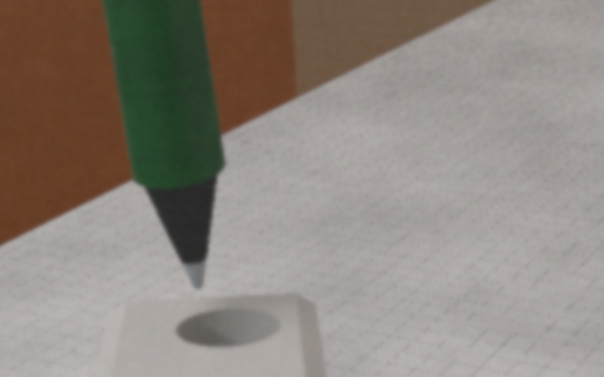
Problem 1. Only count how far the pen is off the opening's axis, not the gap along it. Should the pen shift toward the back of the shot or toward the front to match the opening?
Toward the front

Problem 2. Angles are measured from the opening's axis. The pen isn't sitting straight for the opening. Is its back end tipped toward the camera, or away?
Toward

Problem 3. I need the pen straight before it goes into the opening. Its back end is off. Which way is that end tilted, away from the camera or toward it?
Toward the camera.

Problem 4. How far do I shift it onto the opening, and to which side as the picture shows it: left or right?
3 mm to the right

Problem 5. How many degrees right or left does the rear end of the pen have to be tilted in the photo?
6° right.

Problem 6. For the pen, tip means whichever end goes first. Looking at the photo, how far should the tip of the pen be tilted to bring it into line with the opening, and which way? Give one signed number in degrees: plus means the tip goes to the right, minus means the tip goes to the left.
-6°

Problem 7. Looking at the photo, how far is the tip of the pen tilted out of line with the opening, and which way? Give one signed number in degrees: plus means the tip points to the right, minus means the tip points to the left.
6°
